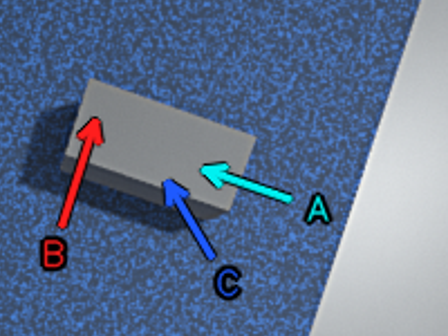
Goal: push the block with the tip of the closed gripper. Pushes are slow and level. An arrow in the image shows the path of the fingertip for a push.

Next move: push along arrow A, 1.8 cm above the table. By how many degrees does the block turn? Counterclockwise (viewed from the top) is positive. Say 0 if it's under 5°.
0
